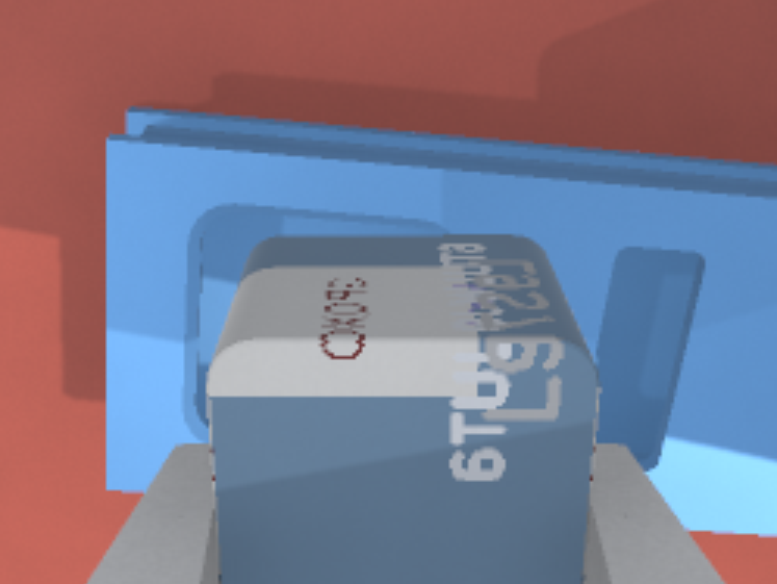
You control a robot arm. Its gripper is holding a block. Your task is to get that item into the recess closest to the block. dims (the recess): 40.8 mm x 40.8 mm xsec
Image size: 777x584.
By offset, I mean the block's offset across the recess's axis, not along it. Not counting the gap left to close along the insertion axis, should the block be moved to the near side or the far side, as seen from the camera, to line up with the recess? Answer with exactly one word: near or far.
far

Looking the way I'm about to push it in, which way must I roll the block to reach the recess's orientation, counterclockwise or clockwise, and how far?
Clockwise, 6°.

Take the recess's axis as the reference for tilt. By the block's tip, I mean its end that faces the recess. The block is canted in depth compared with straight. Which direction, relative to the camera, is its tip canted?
Away from the camera

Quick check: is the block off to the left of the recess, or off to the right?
It's off to the right.

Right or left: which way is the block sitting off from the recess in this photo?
right

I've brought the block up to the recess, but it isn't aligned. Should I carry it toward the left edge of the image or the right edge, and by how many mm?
The left edge, 12 mm

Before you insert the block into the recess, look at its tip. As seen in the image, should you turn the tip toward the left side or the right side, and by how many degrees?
The left side, 2 degrees

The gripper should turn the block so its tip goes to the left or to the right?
So the tip goes to the left.

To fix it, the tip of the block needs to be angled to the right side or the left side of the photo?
It needs to be angled to the left side.
